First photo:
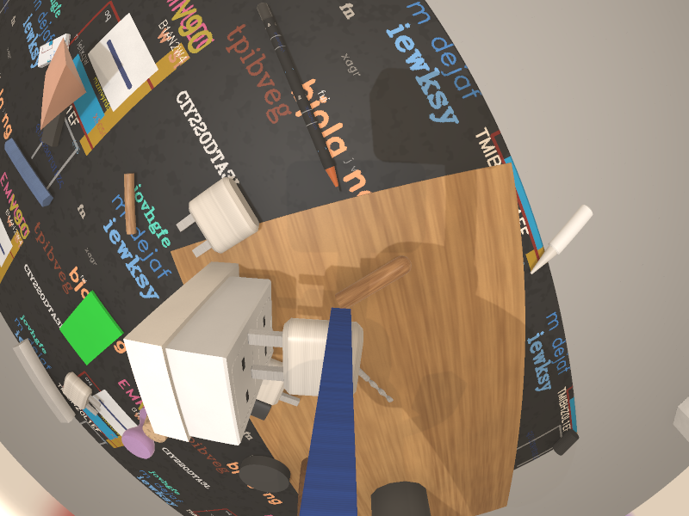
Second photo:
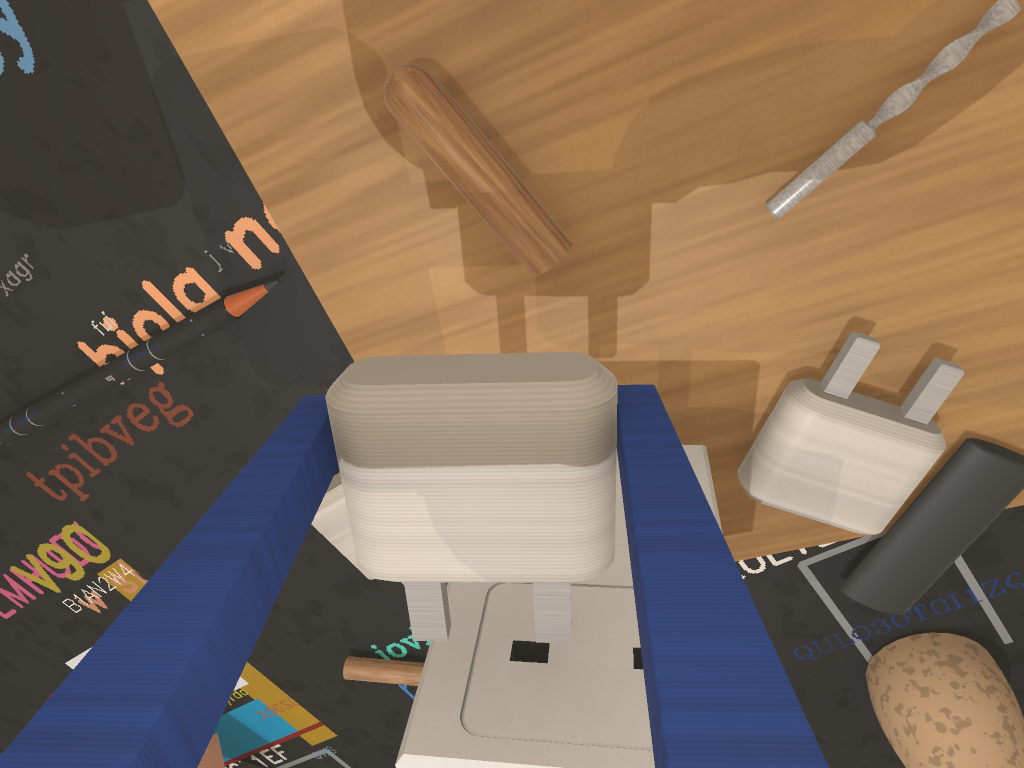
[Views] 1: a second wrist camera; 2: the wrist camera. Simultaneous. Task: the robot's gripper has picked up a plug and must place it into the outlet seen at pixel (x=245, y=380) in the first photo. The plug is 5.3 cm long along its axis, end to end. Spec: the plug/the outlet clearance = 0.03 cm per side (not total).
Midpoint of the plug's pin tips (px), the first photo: (250, 354)
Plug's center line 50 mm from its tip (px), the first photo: (352, 361)
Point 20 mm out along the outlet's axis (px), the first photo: (283, 385)
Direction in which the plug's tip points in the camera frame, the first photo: [-1.00, -0.06, -0.06]
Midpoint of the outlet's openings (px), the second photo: (590, 655)
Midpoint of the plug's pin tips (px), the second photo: (492, 635)
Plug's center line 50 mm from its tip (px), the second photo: (471, 387)
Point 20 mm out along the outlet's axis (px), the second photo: (588, 573)
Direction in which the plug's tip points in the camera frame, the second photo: [0.05, 0.90, 0.44]
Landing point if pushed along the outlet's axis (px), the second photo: (494, 650)
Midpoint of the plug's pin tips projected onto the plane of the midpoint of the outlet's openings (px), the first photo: (242, 353)
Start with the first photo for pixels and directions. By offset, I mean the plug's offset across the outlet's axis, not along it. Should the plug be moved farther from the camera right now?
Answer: Yes
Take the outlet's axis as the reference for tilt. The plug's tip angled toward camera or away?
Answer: toward
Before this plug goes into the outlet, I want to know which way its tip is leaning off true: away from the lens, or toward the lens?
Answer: Toward the lens
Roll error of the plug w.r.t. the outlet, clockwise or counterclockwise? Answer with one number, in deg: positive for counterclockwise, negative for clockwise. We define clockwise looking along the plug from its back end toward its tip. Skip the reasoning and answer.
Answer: 4
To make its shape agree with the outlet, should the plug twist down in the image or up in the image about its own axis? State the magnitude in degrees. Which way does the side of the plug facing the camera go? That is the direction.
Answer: Up, 4 degrees
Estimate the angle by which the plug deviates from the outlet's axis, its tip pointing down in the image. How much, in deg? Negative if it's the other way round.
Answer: 1
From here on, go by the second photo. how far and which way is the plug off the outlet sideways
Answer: 17 mm left
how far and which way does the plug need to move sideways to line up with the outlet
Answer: 17 mm right
